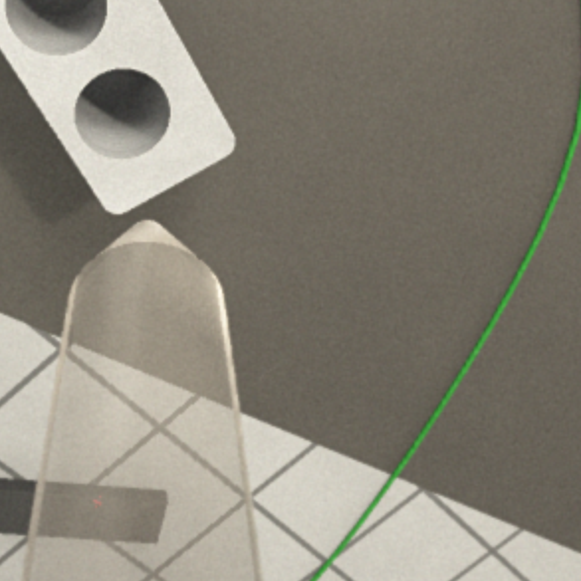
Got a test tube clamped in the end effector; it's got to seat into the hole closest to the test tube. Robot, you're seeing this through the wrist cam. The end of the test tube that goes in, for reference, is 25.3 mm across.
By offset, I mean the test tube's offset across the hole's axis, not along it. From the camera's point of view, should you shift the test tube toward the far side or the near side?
The far side
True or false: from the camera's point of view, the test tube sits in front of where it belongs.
True
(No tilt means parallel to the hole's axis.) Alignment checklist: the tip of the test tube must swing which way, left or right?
left
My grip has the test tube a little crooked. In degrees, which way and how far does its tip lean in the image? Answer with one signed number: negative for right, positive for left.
-6°
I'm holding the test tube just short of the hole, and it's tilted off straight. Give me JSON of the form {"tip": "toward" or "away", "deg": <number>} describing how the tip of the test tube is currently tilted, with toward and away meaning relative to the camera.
{"tip": "toward", "deg": 2}
